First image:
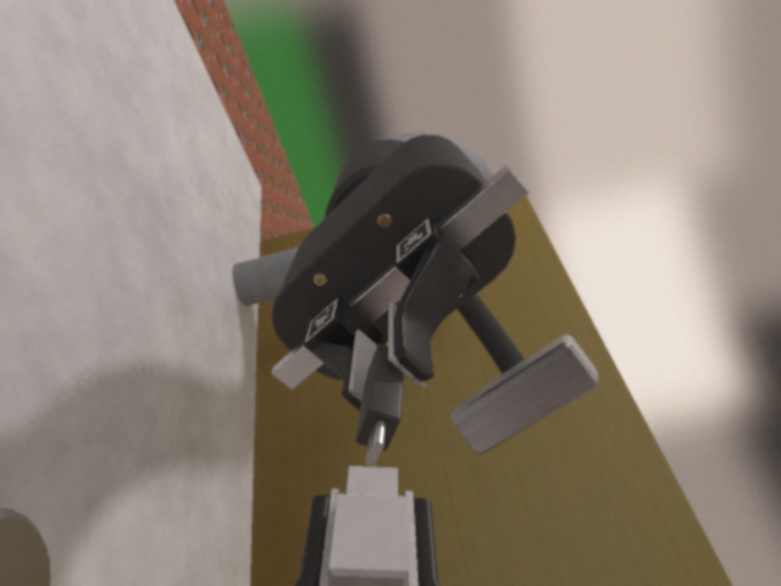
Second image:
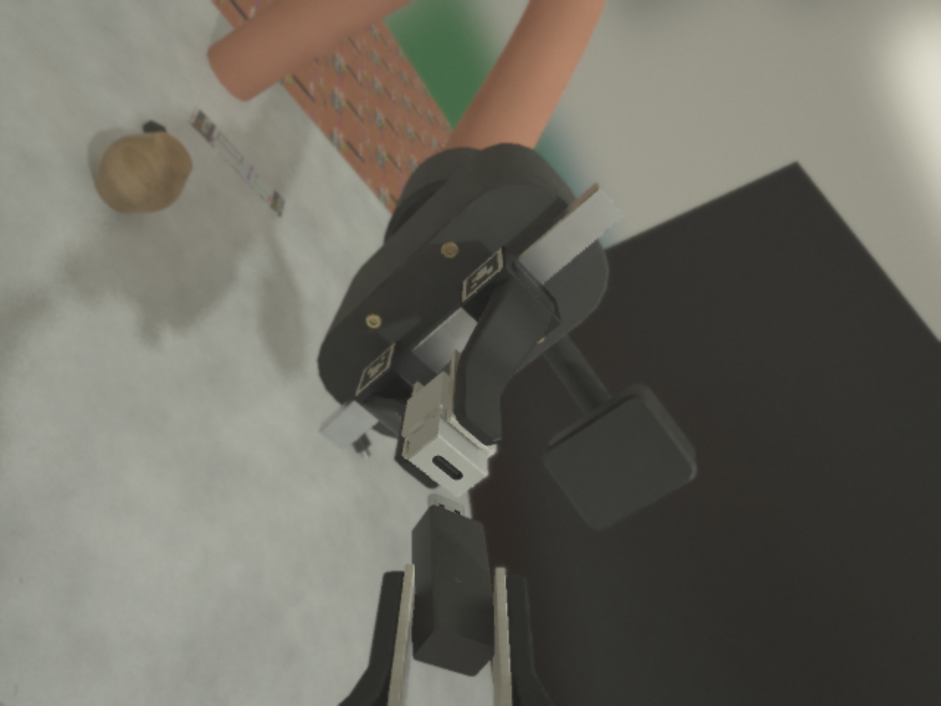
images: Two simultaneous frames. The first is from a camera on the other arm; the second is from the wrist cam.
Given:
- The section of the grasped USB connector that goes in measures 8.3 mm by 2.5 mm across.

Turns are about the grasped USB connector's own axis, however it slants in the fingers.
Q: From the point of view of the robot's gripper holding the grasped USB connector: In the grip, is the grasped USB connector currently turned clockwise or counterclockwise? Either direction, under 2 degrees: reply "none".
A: Clockwise
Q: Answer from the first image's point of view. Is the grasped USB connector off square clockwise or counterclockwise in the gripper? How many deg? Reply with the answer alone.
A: 28.7 degrees counterclockwise
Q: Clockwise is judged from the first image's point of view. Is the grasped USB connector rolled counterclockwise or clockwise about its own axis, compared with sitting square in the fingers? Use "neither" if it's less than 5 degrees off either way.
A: Counterclockwise
